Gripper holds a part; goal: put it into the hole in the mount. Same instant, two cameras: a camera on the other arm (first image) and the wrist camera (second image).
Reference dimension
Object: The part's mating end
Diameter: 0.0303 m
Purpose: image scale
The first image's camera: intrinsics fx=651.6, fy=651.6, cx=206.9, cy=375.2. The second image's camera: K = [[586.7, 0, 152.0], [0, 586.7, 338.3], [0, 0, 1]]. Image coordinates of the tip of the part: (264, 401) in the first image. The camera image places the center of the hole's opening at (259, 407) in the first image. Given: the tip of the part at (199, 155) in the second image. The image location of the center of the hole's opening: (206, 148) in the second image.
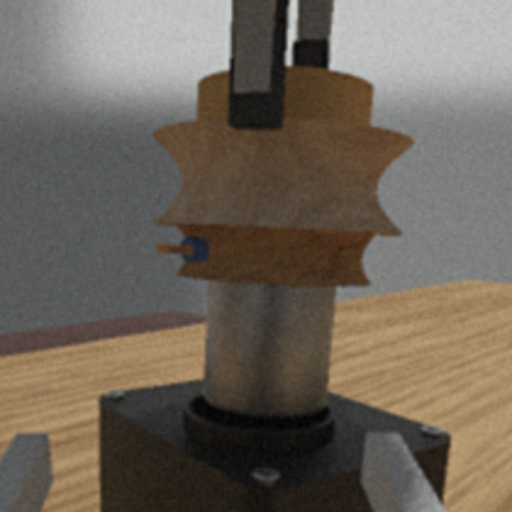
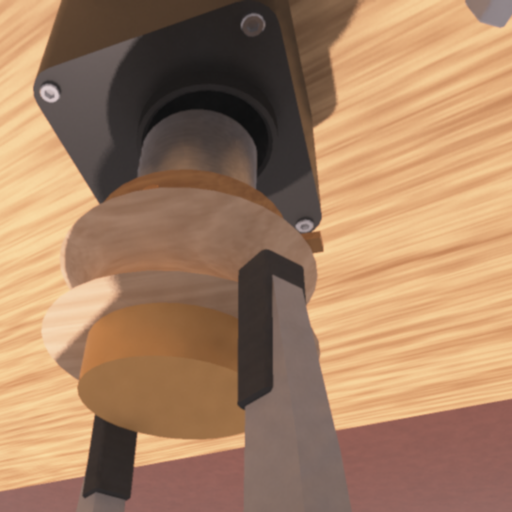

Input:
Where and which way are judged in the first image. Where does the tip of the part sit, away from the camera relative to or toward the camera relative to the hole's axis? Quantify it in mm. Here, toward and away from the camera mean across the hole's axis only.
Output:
away, 2.3 mm
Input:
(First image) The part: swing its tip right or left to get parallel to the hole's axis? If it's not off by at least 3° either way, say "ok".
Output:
ok
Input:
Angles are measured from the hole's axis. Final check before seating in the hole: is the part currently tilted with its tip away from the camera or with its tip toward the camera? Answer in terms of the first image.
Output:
It is tilted with its tip 3° toward the camera.
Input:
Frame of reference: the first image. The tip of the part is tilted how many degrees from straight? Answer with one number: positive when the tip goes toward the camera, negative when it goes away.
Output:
+3°
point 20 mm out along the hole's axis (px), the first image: (263, 325)
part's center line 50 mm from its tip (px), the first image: (277, 189)
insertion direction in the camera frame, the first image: [-0.03, 0.97, 0.25]
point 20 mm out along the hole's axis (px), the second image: (203, 202)
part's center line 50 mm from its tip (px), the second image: (182, 313)
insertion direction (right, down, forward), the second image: [0.09, -0.83, 0.55]
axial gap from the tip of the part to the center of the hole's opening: 0.9 mm
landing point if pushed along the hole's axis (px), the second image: (199, 153)
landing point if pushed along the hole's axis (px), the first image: (263, 404)
